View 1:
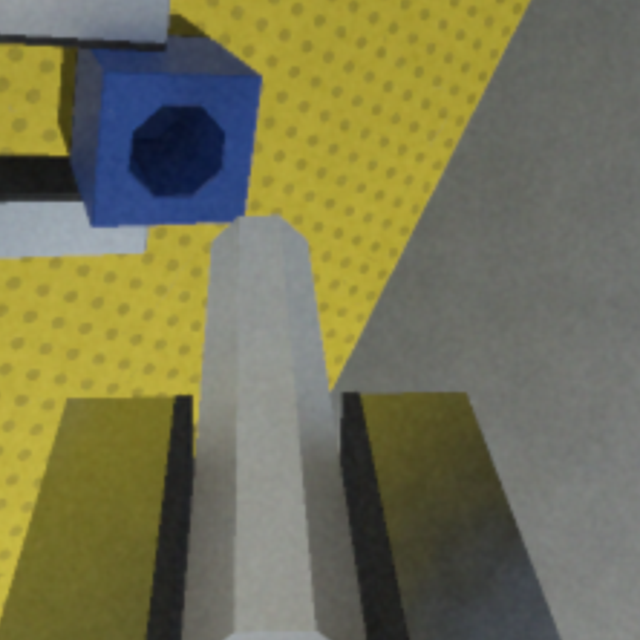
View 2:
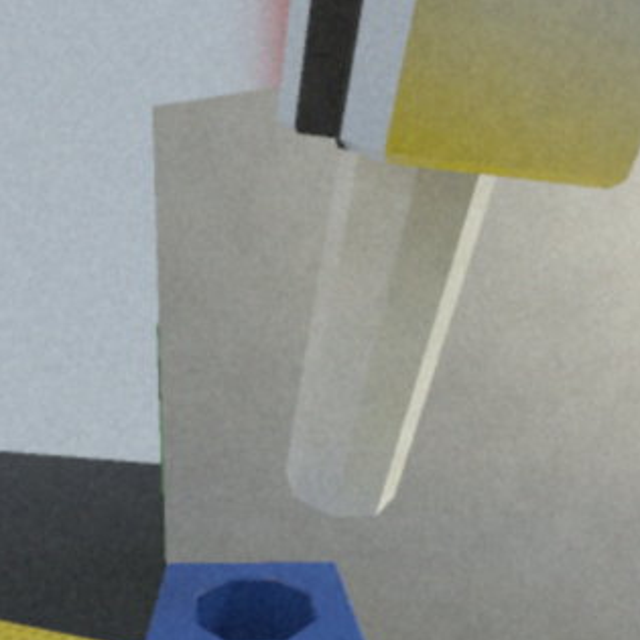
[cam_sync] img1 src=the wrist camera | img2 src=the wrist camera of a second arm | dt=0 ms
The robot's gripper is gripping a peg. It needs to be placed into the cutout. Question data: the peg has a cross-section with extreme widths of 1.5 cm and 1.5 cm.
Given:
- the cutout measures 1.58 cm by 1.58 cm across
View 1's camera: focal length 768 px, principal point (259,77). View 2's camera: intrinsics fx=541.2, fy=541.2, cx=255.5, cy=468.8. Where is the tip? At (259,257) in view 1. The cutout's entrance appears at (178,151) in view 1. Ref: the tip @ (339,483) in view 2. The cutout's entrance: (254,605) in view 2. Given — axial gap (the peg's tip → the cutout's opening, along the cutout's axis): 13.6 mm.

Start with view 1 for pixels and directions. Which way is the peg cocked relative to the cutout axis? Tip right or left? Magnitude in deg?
right, 19°
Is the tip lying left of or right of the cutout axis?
right
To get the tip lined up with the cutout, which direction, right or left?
left
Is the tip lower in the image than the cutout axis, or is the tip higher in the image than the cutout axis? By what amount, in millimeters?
lower, 14.1 mm
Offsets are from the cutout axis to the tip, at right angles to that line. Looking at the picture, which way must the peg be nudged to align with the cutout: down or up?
Up
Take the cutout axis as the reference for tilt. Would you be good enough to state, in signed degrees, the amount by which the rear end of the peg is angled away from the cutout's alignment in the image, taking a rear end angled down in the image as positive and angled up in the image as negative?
+3°
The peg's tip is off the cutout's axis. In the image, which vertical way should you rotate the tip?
Down
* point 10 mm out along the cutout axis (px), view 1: (194,174)
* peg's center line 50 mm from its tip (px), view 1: (269,540)
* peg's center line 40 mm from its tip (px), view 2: (412,180)
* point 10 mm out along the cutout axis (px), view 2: (254,537)
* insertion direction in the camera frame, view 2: [0.00, 0.96, 0.29]
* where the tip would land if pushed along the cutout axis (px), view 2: (334,567)
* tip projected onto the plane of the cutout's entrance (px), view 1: (233,220)
